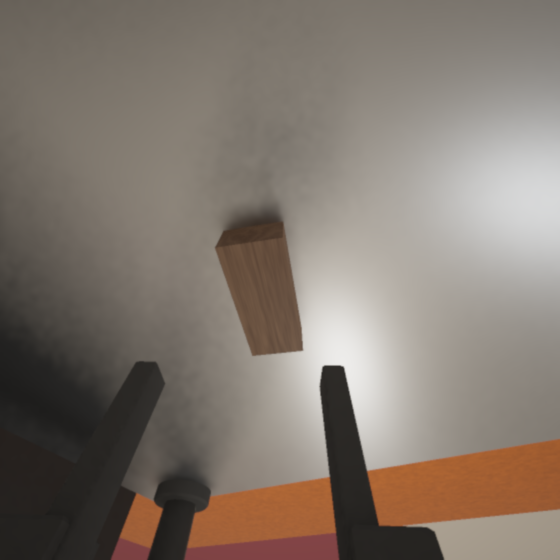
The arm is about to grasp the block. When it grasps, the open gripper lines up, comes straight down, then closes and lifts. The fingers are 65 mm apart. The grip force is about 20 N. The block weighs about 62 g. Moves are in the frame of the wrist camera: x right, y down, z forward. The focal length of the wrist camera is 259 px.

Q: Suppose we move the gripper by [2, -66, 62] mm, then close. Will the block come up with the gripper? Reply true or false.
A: true

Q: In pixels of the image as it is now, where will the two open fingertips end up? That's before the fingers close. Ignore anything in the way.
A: [208, 237] and [308, 238]
